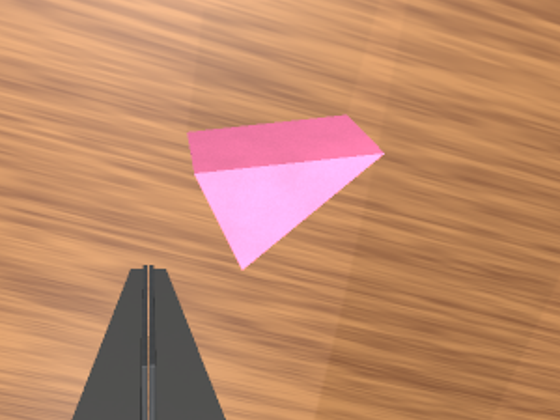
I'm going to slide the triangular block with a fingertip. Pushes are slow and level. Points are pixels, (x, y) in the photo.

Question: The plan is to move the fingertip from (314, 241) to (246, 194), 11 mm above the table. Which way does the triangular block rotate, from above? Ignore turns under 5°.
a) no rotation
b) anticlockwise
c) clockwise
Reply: c
